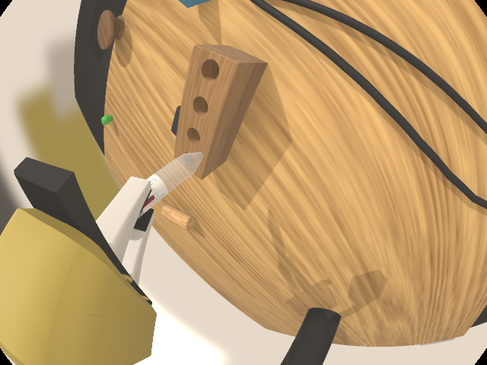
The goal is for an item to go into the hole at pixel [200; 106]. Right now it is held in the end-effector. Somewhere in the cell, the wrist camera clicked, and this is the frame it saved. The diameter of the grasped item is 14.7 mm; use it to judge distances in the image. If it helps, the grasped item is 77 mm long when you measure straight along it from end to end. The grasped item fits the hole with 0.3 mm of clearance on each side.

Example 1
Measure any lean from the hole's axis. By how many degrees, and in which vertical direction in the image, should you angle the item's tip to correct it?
1.8° down
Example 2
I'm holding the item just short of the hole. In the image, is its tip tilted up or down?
Up
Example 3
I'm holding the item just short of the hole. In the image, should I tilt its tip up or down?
Down
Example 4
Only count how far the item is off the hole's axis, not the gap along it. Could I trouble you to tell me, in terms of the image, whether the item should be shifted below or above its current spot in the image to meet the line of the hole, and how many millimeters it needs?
Above, 32.3 mm
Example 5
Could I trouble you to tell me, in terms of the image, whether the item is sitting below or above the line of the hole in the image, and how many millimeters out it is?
Below, 32.3 mm
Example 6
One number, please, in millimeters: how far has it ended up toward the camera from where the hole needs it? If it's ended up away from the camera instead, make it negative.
-4.5 mm
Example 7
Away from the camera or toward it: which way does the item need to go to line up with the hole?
toward
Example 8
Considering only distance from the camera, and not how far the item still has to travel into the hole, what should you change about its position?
Move it closer to the camera
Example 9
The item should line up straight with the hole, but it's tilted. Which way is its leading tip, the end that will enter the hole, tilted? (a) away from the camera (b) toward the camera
b
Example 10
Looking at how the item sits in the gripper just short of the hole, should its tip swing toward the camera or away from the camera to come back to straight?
Its tip should swing 2.2° away from the camera.
